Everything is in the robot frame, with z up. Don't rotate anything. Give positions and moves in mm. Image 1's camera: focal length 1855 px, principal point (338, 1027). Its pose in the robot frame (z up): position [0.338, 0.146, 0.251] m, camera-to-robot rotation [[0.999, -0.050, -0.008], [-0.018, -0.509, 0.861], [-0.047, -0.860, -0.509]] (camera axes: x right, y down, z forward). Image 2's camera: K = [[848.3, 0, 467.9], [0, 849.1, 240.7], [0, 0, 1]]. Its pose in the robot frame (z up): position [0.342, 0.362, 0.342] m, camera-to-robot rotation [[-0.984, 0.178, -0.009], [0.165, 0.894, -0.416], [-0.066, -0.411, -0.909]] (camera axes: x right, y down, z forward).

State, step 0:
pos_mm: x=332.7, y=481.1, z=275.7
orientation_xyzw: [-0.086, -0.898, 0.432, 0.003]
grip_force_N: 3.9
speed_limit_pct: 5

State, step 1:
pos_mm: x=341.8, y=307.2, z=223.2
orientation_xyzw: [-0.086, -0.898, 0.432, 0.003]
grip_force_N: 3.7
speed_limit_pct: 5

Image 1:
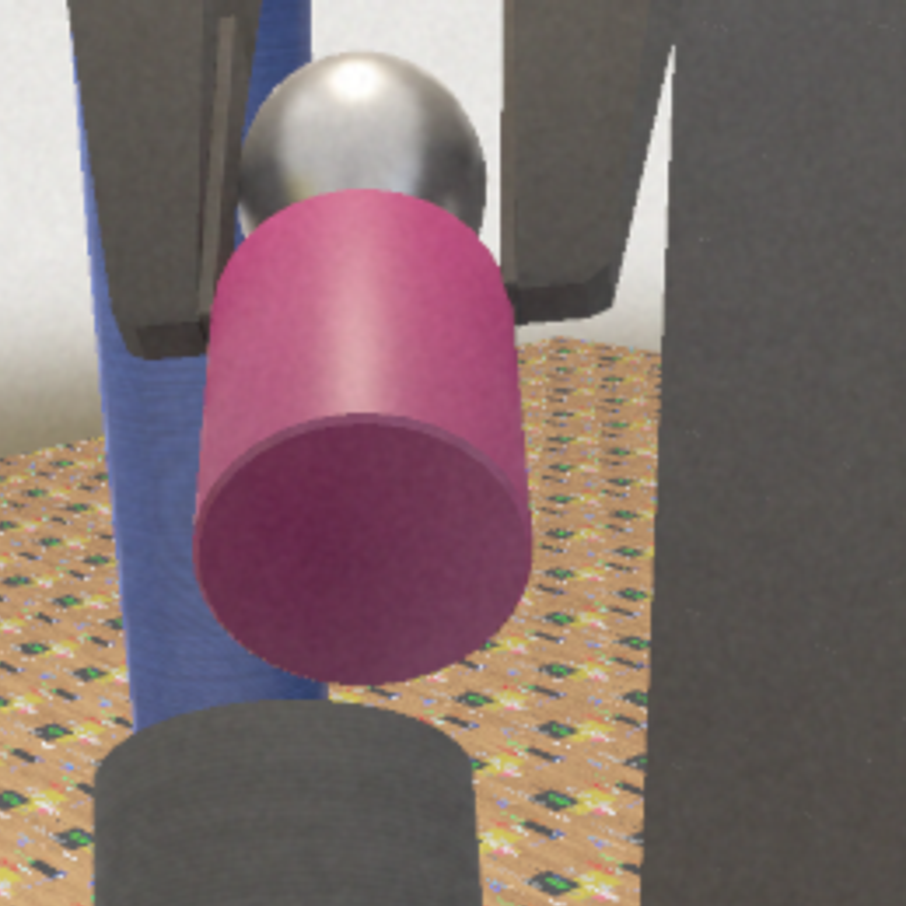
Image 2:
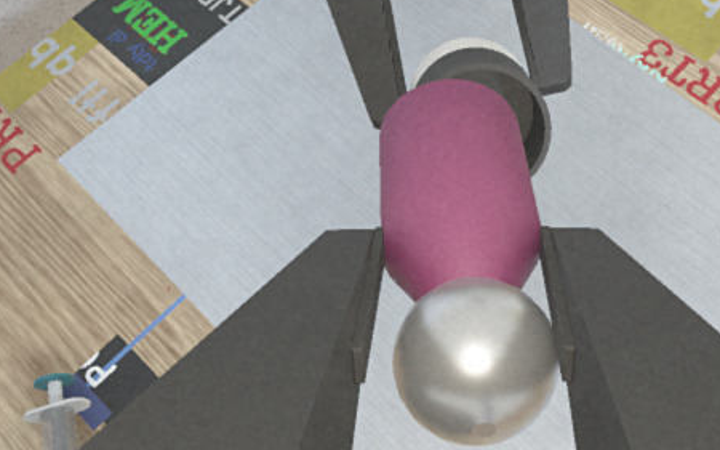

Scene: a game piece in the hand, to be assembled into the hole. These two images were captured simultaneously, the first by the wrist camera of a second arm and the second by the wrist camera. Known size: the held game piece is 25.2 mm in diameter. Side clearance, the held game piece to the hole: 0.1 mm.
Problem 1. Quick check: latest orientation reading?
[-0.086, -0.898, 0.432, 0.003]

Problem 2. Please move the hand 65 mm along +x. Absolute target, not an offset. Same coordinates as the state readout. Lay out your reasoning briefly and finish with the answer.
Now at x=341.8, y=307.2, z=223.2
Move by x=65.0, y=0.0, z=0.0
x: 341.8 + 65.0 = 406.8
y: 307.2 + 0.0 = 307.2
z: 223.2 + 0.0 = 223.2
Final answer: x=406.8, y=307.2, z=223.2

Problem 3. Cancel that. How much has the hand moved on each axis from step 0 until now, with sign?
x=9.1, y=-173.9, z=-52.5

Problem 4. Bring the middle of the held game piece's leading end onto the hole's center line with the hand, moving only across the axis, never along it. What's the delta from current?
x=-6.7, y=3.1, z=-3.4
